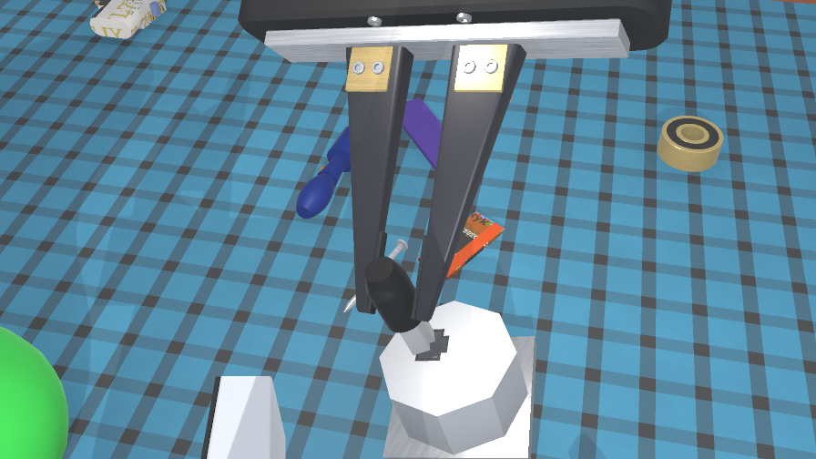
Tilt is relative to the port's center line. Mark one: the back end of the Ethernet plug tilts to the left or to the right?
left

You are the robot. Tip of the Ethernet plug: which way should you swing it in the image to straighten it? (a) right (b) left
b

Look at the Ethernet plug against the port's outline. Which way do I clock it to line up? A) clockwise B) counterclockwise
A

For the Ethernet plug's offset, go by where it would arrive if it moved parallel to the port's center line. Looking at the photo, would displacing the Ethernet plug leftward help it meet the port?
No

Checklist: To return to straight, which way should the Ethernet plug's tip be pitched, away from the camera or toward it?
The tip should be pitched 2.1° away from the camera.
